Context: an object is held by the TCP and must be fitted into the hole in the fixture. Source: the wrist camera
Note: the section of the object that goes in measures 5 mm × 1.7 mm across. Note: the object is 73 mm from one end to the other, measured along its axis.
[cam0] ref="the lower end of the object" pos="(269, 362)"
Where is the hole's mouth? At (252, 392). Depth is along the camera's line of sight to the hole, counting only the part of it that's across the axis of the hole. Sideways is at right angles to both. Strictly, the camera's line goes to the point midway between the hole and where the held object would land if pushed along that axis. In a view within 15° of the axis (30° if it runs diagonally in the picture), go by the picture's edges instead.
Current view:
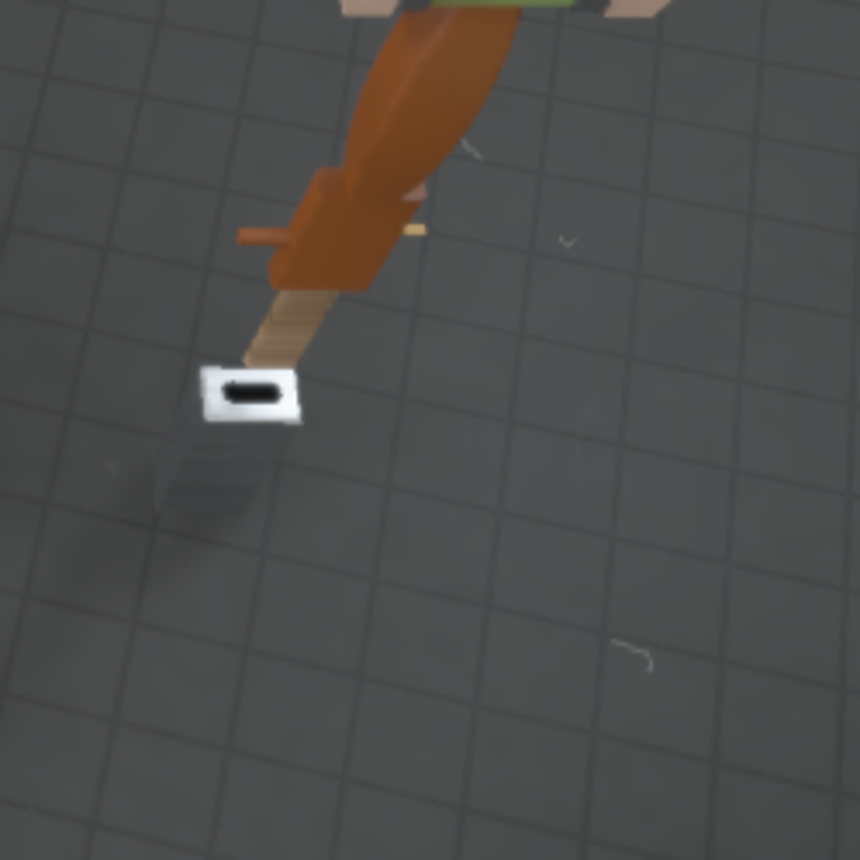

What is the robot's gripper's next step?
It's lined up and straight, so guide it straight in.
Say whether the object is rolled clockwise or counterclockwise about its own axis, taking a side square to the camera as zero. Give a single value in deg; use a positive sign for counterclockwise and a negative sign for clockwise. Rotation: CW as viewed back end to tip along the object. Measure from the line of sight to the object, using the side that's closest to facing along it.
+29.1
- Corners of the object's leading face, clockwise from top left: (242, 355), (293, 356), (295, 370), (244, 369)
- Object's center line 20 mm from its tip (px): (342, 233)
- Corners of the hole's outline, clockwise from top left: (223, 382), (278, 383), (280, 402), (225, 401)
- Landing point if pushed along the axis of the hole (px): (252, 392)
